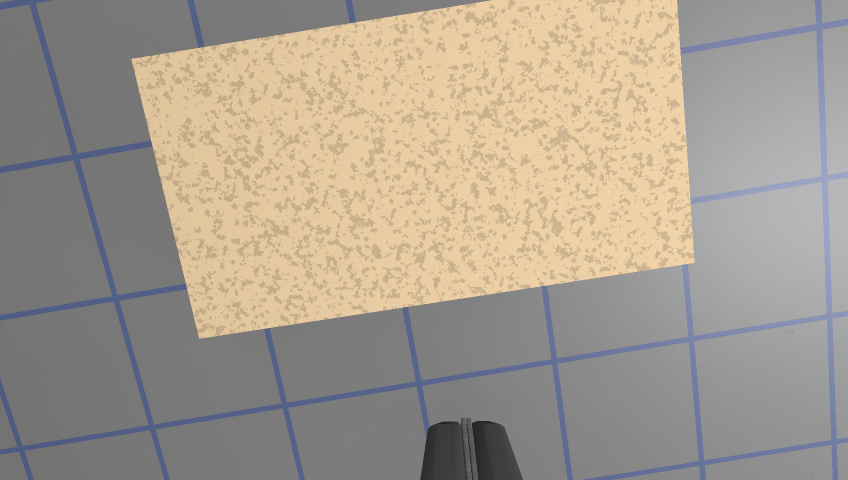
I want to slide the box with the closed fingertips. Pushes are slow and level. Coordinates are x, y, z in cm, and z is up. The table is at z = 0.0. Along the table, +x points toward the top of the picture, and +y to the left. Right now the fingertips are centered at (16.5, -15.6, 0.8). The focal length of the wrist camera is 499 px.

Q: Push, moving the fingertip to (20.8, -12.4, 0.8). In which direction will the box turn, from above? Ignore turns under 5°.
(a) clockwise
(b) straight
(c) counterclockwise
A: a

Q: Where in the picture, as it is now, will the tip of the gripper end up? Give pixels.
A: (317, 254)
